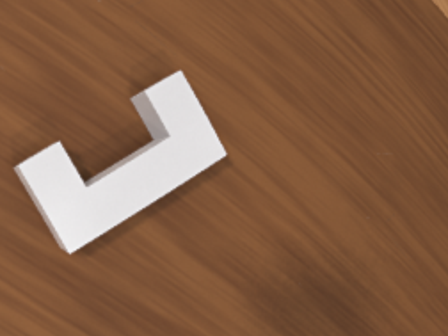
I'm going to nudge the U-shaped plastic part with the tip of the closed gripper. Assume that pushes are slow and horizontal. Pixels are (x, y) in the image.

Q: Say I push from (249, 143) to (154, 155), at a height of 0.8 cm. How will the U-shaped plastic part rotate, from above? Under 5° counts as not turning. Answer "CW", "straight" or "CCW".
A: straight
